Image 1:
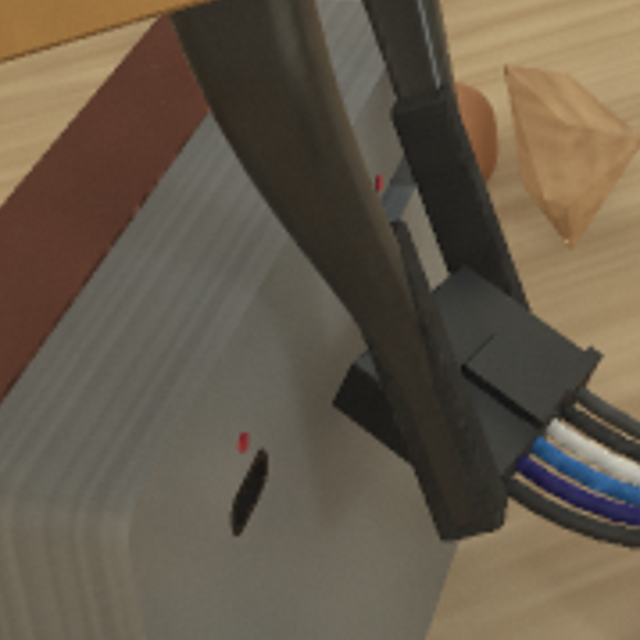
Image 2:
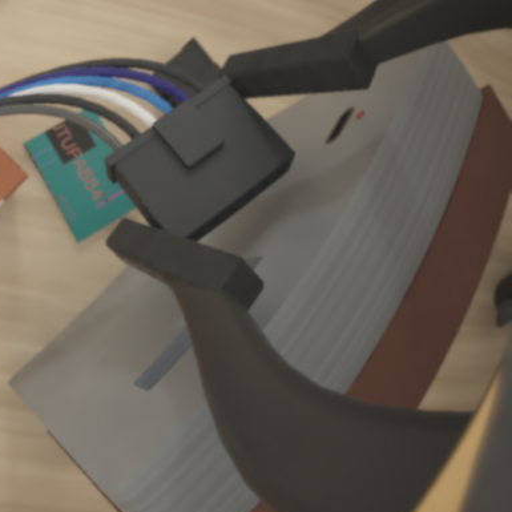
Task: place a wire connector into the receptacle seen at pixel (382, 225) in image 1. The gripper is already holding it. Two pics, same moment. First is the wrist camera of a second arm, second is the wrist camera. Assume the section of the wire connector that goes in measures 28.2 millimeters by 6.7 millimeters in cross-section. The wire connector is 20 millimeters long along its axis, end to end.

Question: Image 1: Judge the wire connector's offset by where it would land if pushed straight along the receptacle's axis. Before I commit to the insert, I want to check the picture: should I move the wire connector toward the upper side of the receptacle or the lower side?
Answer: Move it toward the upper side in the picture.

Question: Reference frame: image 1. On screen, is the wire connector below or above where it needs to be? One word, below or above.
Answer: below

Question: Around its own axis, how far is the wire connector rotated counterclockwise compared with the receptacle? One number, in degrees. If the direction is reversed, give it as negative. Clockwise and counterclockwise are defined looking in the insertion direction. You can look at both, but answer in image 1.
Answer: -8

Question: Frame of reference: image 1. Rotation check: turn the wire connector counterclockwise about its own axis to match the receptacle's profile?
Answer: yes

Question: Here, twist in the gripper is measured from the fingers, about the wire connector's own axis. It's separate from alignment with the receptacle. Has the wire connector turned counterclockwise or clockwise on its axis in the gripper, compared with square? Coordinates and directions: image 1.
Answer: counterclockwise

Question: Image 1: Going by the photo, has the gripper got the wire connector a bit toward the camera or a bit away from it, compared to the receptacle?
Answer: A bit toward the camera, 14.4 mm.

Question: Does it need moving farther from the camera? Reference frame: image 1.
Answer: Yes.

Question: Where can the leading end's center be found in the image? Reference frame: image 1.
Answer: (400, 330)

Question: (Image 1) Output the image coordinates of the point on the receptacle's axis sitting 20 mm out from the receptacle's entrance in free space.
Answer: (534, 237)

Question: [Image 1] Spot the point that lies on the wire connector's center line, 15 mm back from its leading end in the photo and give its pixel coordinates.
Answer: (503, 406)

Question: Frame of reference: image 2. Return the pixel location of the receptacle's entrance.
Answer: (201, 321)

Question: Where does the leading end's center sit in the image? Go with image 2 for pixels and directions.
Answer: (237, 206)

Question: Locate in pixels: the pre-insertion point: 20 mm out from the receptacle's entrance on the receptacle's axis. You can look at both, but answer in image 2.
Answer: (125, 232)

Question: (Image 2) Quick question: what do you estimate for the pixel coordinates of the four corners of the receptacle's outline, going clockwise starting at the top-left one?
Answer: (241, 258), (264, 255), (148, 391), (131, 384)

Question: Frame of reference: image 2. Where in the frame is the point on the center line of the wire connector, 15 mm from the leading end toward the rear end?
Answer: (186, 145)

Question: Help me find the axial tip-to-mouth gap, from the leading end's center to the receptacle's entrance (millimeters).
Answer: 7.7

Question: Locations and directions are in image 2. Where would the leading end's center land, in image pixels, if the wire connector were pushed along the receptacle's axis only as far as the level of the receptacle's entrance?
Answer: (263, 238)

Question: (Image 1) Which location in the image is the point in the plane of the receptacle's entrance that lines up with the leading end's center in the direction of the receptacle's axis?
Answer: (338, 324)
